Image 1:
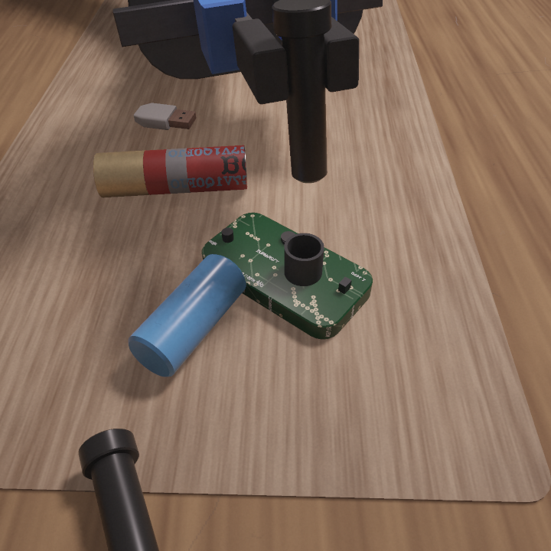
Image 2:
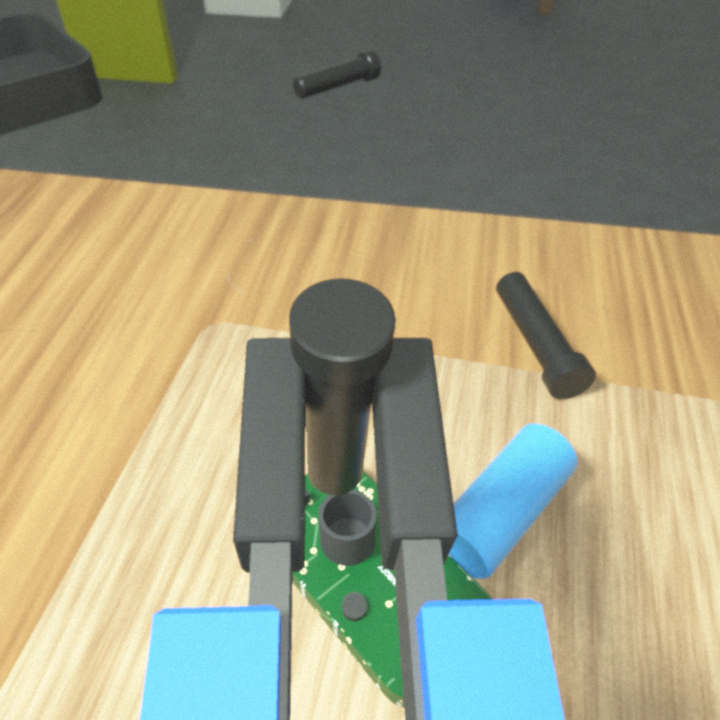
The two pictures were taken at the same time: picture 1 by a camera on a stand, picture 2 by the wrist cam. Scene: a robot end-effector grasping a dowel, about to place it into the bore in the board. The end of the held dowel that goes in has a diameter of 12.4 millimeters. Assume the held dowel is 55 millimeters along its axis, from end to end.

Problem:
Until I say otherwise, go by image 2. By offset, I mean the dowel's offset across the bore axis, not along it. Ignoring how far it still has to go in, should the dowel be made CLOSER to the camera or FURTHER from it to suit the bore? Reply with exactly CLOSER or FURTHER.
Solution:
FURTHER
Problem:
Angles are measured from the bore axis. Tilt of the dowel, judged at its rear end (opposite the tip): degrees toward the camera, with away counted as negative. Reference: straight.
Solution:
8°
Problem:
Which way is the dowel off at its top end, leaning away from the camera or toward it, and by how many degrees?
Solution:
Toward the camera, 8°
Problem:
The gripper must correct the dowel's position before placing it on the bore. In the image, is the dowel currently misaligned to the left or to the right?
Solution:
To the left
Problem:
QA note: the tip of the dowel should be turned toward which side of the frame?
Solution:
Right
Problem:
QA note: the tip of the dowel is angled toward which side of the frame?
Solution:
Left
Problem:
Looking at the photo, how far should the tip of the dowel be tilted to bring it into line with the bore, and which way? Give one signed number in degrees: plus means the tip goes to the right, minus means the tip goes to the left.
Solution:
2°
